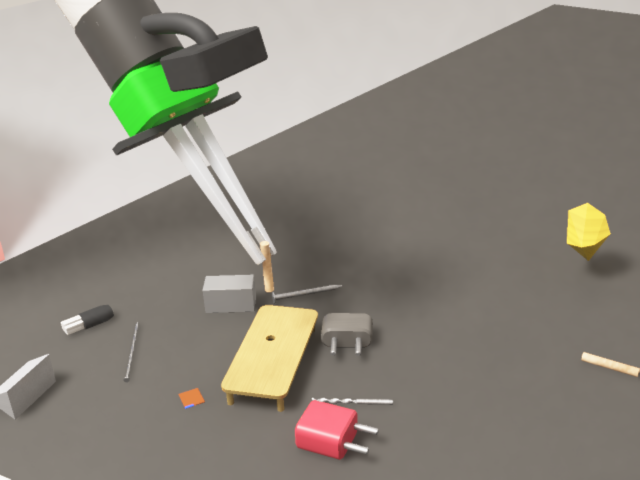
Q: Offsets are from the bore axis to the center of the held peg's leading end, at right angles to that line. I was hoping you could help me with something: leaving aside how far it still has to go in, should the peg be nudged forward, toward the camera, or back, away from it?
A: forward
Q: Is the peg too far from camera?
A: Yes
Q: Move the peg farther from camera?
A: No
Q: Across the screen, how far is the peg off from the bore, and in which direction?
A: 2 mm to the right
